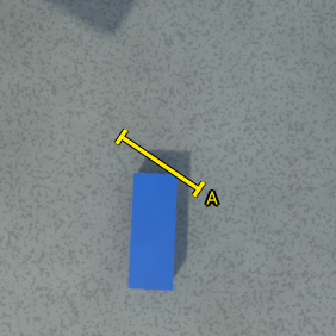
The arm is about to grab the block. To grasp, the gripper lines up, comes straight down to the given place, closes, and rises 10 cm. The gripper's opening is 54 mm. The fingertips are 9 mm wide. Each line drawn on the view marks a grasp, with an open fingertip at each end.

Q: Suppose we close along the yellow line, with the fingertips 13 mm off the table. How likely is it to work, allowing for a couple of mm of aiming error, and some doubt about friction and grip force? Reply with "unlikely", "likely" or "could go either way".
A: unlikely
